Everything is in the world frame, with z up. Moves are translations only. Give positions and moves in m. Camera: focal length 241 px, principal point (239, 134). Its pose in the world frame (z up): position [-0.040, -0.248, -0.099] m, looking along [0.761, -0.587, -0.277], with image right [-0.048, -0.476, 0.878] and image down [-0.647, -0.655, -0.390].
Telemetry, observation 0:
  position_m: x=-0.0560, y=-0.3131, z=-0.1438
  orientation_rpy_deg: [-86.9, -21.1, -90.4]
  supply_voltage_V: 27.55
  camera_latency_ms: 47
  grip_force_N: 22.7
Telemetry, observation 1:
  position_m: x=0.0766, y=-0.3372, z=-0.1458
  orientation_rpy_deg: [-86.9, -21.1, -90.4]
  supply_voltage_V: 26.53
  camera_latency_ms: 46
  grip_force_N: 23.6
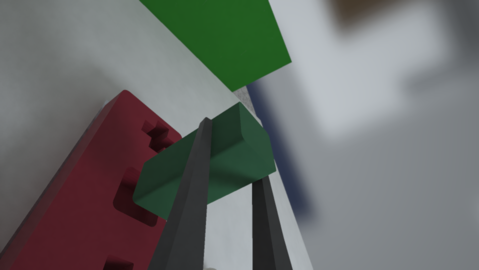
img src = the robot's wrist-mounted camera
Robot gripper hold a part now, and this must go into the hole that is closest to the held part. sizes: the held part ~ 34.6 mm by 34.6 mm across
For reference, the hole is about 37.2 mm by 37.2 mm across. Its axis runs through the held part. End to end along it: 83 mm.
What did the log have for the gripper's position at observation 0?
x=-0.0560, y=-0.3131, z=-0.1438

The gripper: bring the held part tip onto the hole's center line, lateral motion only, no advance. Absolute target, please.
x=0.0819, y=-0.3372, z=-0.1458

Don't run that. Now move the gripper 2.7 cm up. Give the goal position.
x=0.0766, y=-0.3372, z=-0.1188

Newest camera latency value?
46 ms
